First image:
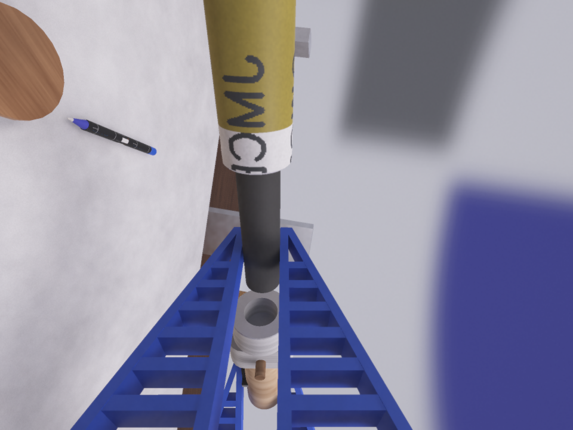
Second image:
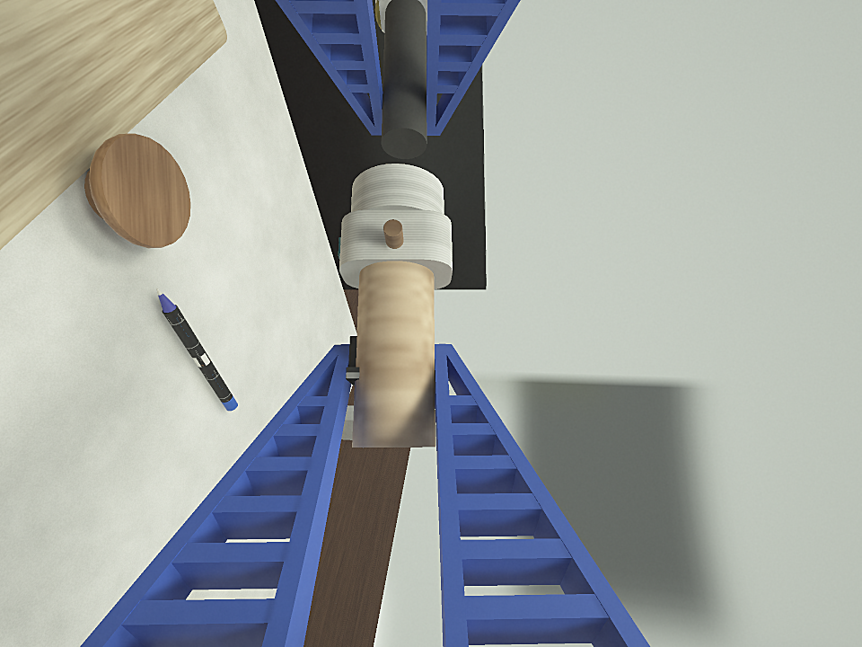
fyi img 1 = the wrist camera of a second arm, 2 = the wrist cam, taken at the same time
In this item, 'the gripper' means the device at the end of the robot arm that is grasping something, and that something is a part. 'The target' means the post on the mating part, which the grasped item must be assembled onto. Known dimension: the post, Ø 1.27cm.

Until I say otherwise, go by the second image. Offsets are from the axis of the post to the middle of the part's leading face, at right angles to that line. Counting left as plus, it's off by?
1.4 mm
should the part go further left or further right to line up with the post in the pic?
further right
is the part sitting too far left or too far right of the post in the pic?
too far left
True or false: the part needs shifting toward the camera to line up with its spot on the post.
False
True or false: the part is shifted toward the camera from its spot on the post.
True
